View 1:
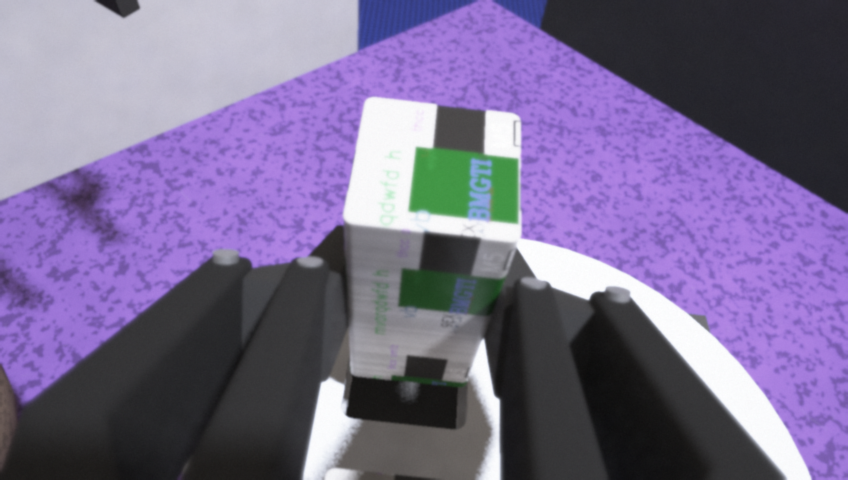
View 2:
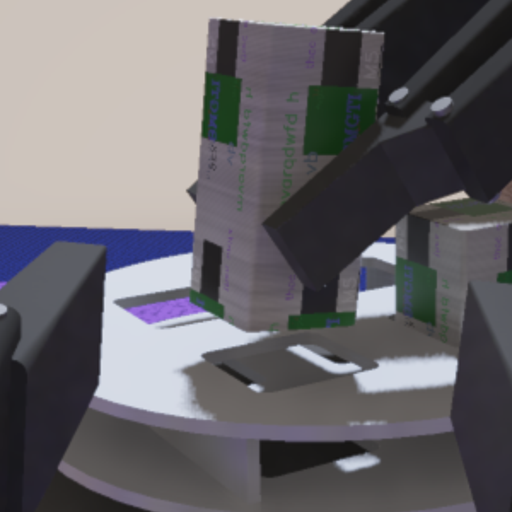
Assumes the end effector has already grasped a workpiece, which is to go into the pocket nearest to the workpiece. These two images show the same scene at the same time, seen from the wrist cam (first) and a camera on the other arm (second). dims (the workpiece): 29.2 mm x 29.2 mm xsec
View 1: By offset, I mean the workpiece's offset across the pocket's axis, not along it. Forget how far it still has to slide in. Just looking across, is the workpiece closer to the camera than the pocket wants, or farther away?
farther away

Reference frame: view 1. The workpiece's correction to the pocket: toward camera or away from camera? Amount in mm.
Toward camera, 4.4 mm.

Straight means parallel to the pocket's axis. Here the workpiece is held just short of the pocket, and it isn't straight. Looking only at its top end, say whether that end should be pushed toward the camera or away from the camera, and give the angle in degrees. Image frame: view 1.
Away from the camera, 7°

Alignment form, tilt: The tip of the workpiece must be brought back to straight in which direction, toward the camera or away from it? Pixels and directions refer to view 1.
The tip must be brought back 7° toward the camera.

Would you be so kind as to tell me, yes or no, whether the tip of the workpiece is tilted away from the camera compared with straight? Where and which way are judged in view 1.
Yes
